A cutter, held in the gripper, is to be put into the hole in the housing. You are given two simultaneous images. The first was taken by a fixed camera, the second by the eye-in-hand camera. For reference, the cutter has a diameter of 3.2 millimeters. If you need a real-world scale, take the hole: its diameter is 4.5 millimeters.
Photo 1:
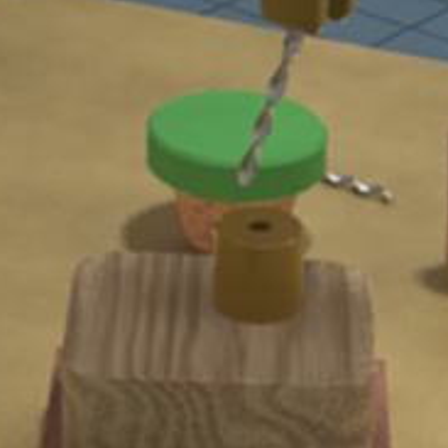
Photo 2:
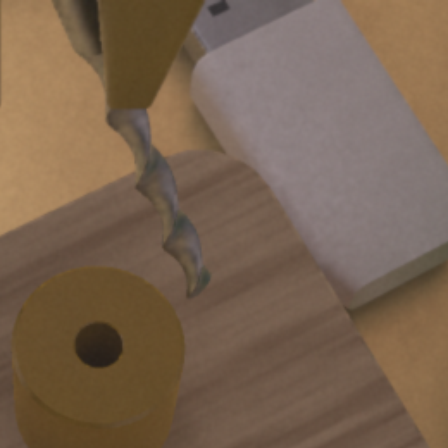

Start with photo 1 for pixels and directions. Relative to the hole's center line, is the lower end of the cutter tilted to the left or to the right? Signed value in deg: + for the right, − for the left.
-18
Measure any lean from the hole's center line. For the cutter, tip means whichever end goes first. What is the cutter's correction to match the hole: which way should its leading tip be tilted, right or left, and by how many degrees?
Right, 18 degrees
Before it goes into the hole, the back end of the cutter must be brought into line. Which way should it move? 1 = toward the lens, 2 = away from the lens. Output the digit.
1
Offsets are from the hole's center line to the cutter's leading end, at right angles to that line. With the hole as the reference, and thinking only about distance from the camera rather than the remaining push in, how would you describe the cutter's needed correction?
Further from the camera
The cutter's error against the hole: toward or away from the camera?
Toward
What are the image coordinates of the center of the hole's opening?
(259, 225)
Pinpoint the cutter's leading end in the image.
(241, 183)
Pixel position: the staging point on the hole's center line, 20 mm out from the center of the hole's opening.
(263, 125)
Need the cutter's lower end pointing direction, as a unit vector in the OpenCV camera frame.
[-0.38, 0.88, 0.28]
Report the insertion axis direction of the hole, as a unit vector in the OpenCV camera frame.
[-0.10, 0.85, 0.52]
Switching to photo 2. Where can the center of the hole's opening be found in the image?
(98, 344)
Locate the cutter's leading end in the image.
(198, 284)
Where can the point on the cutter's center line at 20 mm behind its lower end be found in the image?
(135, 137)
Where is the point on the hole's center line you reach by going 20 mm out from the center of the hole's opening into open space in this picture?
(105, 248)
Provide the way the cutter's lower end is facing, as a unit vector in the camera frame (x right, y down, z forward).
[0.25, 0.37, 0.90]
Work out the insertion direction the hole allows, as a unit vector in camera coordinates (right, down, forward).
[-0.08, 0.21, 0.97]
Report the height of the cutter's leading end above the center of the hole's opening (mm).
12
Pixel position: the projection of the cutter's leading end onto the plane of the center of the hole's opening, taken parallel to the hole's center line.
(187, 339)
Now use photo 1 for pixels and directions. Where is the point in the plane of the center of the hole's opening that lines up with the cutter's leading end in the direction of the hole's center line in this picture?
(239, 244)
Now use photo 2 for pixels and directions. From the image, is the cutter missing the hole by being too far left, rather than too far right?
No
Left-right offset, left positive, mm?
-8 mm
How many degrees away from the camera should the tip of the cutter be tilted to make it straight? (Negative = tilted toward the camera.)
8°
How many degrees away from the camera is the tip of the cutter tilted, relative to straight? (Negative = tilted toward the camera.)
-8°
